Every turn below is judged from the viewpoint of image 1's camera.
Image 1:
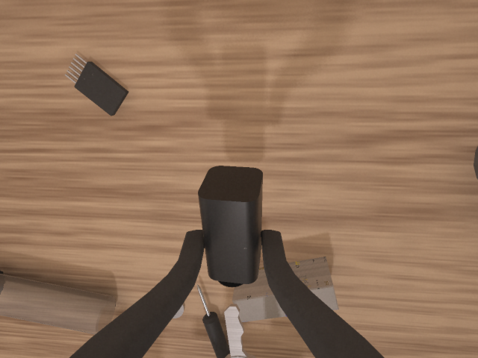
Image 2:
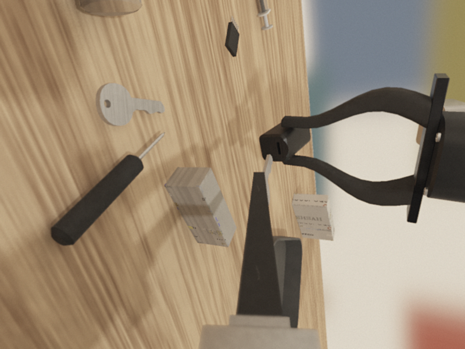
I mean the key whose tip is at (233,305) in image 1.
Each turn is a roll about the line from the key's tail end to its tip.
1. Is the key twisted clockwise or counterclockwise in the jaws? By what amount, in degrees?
14 degrees clockwise
